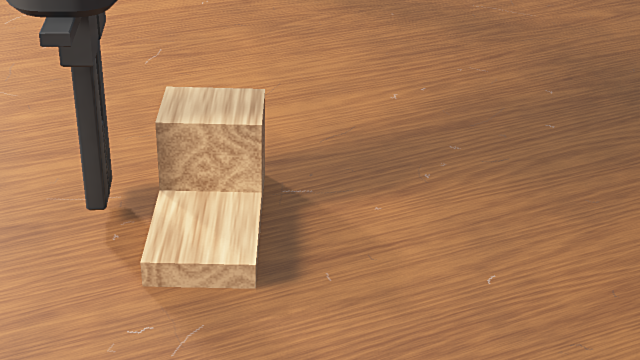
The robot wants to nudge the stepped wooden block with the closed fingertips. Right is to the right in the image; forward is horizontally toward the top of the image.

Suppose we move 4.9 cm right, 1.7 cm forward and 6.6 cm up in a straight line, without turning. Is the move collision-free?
No
